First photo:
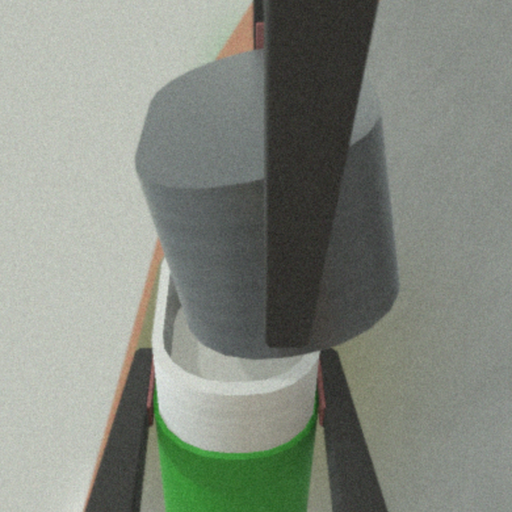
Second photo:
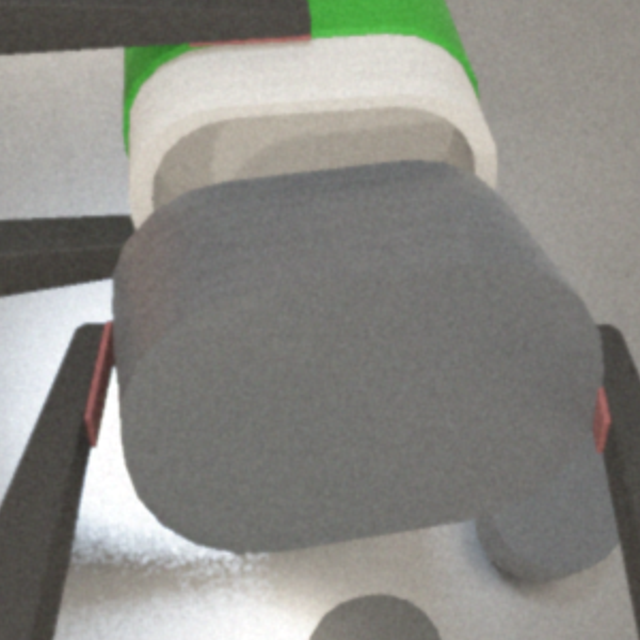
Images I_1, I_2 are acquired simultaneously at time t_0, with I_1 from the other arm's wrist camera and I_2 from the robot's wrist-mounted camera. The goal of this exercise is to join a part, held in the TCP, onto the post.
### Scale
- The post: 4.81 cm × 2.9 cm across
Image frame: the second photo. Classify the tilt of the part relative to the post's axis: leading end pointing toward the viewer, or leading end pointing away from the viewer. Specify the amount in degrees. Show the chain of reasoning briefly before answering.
Leading end at (321, 292)
20 mm back along its center line: (353, 375)
If it were straight, that would be at (341, 406)
The difference has a component of 24.8 px toward the viewer
At about 5.76 px/mm, that's 24.8 / 5.76 = 4.3 mm
Its tail end leans asin(4.3 / 20) = 12° that way, so its leading end points away from the viewer
Answer: 12° away
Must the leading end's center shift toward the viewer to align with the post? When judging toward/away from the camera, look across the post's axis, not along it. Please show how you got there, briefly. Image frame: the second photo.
The second photo: leading end at (321, 292), post at (315, 194)
The first photo: leading end at (287, 259), post at (236, 299)
Let g be the gap along the axis, d the offset away from the second photo's camera, and s the offset to the right in the second photo
s ≈ -1.6 mm
In the second photo it looks 12.6 mm out along the axis: 0.62 g + 0.79 d + 0.01 s = 12.6
In the first photo it looks 8.9 mm across the axis (right is positive): 0.99 d - 0.13 s = 8.9
Solving: g = 9.2 mm, d = 8.8 mm
Answer: Yes
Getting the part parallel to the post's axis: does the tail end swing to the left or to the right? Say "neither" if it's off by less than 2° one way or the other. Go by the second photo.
Left
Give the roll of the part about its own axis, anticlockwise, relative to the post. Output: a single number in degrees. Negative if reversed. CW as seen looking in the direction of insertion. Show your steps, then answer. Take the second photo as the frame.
Across its leading end, its midline runs from (112, 320) to (519, 265)
Matched to the post, that would run from (112, 318) to (519, 267)
So it's rolled about 0°
Answer: 0
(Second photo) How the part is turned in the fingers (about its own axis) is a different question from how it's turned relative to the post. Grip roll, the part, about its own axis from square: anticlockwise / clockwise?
Anticlockwise
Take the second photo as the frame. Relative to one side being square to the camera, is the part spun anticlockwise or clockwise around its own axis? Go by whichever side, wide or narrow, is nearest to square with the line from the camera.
Clockwise
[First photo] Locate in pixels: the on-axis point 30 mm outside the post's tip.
(236, 148)
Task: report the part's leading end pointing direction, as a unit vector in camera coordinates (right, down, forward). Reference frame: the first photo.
[0.23, 0.77, 0.60]
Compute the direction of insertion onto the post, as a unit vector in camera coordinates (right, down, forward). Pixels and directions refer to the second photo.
[-0.12, -0.68, 0.73]
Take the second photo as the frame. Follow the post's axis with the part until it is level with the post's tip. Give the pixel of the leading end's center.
(313, 246)
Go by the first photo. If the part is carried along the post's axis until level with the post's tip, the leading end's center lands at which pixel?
(284, 301)
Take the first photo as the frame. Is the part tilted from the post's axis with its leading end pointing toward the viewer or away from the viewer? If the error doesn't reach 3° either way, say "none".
Toward
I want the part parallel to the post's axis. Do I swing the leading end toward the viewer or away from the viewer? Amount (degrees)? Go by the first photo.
4° away
